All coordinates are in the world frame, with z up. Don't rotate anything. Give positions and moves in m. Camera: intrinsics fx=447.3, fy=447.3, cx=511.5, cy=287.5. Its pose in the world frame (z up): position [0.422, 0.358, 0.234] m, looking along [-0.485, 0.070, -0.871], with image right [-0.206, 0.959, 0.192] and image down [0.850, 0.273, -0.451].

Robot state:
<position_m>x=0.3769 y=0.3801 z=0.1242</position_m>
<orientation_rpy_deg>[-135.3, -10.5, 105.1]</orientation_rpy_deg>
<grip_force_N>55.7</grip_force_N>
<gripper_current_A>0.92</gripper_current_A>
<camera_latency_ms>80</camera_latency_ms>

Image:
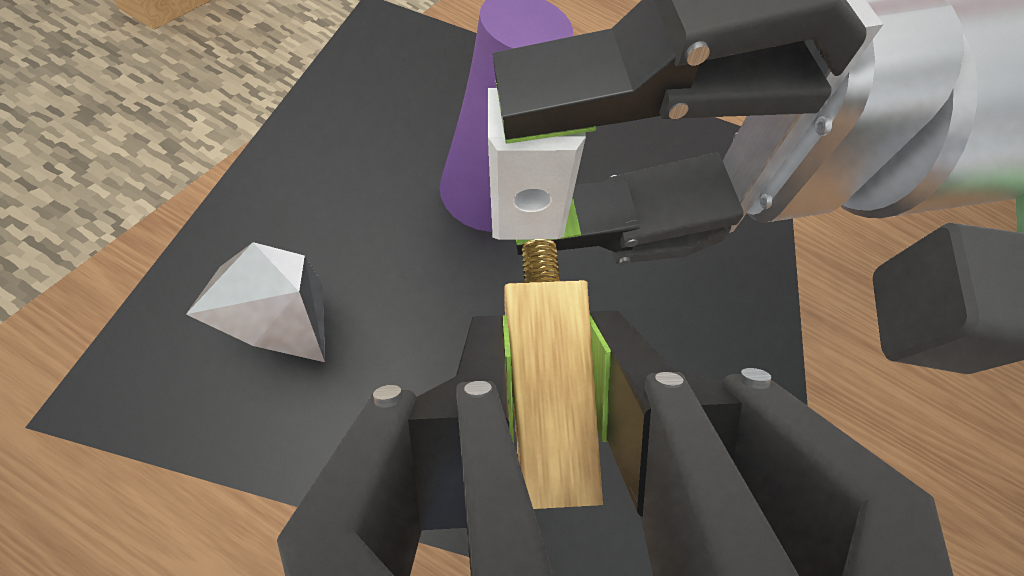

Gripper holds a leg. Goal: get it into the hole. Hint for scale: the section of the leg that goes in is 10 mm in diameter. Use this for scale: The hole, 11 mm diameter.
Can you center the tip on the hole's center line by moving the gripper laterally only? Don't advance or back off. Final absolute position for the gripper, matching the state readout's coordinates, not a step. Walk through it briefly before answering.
Now at x=0.3769 y=0.3801 z=0.1242
Move by x=0.0001 y=-0.0007 z=-0.0026
x: 0.3769 + 0.0001 = 0.3770
y: 0.3801 - 0.0007 = 0.3794
z: 0.1242 - 0.0026 = 0.1216
So: x=0.3770 y=0.3794 z=0.1216
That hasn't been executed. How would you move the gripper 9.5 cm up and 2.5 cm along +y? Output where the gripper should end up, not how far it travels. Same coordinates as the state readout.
x=0.3769 y=0.4051 z=0.2192
